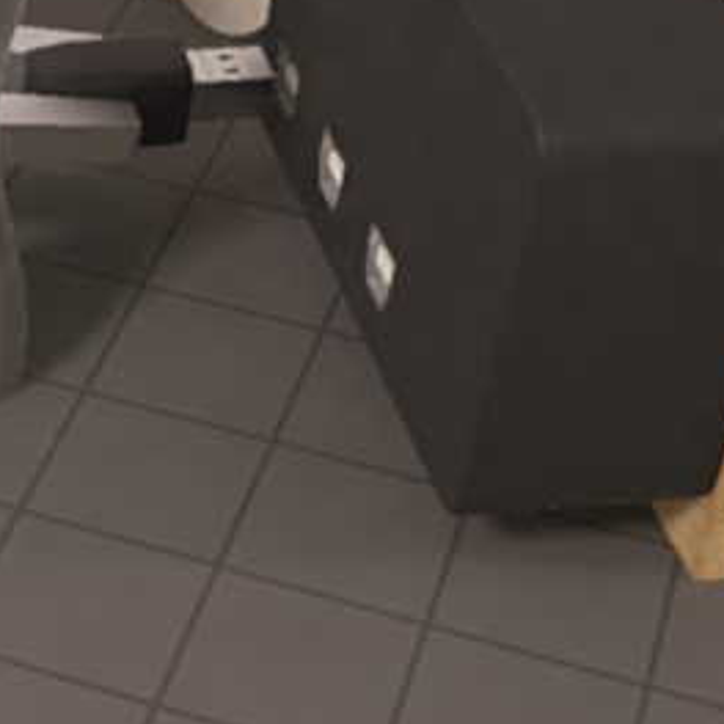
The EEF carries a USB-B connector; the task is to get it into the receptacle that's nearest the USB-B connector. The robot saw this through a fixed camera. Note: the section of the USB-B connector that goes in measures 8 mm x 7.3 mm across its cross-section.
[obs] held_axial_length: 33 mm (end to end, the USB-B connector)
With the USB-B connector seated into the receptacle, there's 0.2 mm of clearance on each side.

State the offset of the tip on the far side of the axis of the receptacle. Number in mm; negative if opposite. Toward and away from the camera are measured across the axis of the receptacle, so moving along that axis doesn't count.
-0.1
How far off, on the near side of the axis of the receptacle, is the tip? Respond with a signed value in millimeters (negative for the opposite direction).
0.1
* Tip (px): (265,84)
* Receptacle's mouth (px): (286,83)
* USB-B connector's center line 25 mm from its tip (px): (89,94)
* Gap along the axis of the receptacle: 3.0 mm
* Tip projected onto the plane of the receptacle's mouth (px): (286,82)
